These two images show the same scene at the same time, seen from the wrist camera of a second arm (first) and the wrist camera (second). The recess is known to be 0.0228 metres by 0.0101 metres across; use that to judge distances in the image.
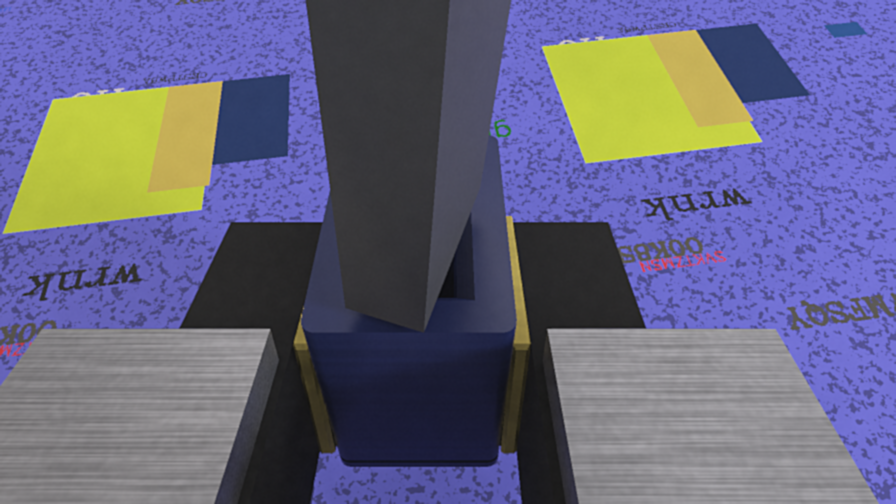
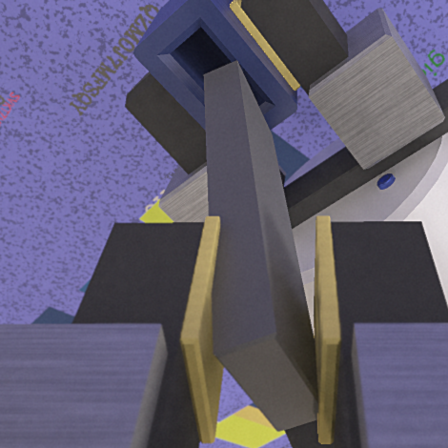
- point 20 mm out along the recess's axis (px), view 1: (406, 64)
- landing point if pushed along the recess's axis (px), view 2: (240, 101)
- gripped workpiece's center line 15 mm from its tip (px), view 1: (423, 143)

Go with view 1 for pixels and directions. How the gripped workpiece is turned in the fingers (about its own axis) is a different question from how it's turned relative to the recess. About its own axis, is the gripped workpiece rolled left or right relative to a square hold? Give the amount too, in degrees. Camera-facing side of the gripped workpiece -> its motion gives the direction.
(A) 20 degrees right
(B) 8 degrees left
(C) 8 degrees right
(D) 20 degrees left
A

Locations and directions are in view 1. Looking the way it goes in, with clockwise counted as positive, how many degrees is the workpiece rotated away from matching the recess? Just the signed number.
+17

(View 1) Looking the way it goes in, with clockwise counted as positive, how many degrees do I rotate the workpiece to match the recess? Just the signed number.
-17
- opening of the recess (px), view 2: (217, 81)
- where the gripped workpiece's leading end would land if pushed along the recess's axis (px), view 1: (419, 257)
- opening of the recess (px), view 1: (415, 216)

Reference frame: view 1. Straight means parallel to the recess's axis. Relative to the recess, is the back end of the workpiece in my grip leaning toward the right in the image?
Yes

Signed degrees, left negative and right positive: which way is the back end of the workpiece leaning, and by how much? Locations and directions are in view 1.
+4°

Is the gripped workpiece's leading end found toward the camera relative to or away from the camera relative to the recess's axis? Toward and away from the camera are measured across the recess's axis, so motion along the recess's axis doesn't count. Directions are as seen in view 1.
toward
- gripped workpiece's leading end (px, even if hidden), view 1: (418, 244)
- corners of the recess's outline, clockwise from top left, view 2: (168, 56), (199, 29), (265, 104), (234, 127)
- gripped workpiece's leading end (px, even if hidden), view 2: (239, 105)
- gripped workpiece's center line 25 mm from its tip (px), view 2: (247, 163)
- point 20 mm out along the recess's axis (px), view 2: (207, 119)

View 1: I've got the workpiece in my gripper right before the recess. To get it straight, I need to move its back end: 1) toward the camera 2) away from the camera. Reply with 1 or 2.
2

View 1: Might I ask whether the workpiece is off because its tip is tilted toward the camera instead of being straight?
No
